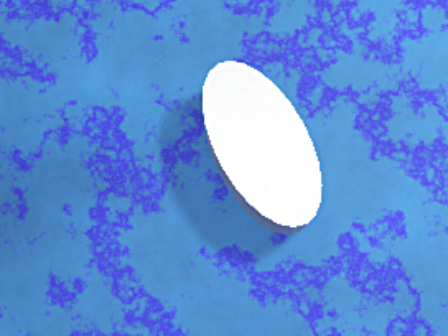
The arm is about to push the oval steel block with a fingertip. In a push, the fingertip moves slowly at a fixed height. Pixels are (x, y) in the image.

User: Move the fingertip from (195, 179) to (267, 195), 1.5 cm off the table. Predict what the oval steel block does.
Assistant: It slides, and turns counterclockwise by about 30° (seen from above).
